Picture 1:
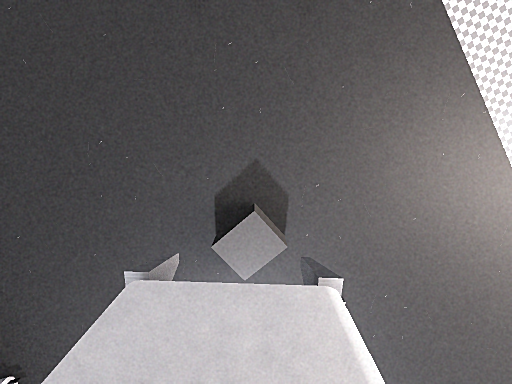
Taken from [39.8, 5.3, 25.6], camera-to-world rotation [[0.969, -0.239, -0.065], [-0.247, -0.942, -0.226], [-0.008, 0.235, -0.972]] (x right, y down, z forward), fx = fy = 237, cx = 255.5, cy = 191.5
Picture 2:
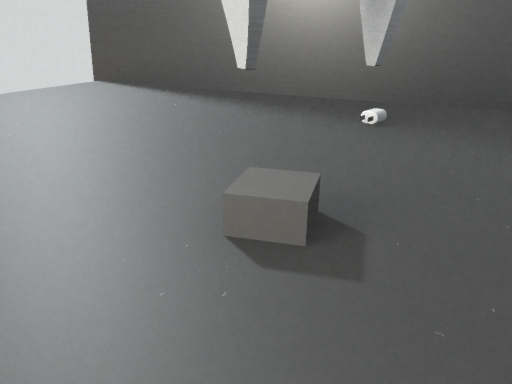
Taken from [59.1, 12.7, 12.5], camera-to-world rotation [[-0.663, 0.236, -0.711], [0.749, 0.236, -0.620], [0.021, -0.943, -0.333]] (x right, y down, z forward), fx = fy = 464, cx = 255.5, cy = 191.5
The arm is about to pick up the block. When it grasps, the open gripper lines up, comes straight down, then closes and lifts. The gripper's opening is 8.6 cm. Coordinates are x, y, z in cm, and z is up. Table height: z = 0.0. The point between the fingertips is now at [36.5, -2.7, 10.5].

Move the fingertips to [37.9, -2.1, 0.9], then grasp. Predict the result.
It slips out as the fingers close.
